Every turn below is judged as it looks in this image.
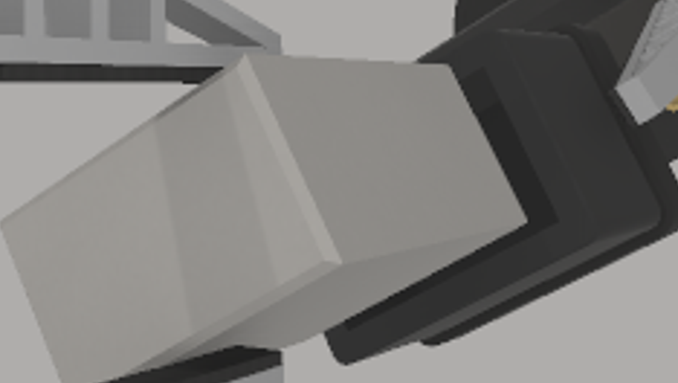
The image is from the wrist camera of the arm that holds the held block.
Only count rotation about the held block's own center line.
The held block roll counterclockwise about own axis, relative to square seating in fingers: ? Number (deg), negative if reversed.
+29

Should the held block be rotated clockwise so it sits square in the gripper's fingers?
Yes
